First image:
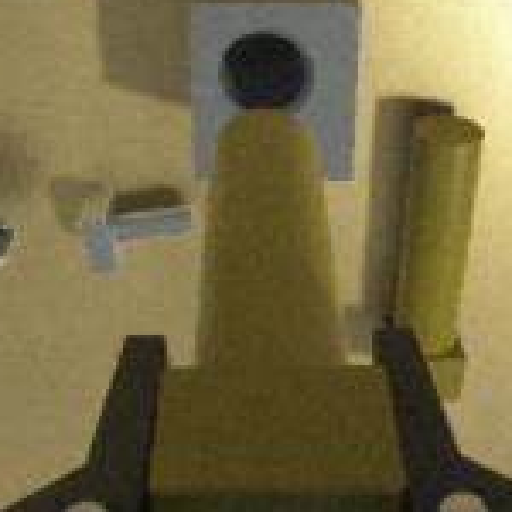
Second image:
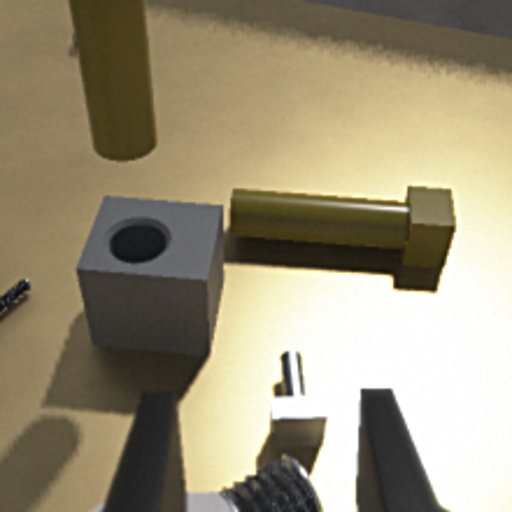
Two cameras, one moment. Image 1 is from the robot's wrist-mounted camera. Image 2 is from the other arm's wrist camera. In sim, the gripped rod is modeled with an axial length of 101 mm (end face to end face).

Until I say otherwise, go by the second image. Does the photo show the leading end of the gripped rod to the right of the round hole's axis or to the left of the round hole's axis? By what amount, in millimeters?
right, 0.1 mm
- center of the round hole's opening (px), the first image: [262, 76]
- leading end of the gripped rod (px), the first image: [264, 157]
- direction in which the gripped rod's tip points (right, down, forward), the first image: [0.00, -0.47, 0.88]
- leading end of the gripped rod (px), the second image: [125, 141]
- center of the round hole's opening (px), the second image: [137, 239]
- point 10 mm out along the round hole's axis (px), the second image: [134, 220]
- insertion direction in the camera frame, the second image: [-0.01, 0.71, 0.70]
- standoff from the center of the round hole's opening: 46.0 mm
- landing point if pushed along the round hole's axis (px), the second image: [137, 239]
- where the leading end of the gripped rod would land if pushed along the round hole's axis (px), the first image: [262, 76]

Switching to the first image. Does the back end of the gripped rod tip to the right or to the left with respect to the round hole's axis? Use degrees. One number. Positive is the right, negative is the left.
0.0

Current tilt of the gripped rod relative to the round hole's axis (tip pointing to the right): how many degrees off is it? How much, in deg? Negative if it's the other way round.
0.0
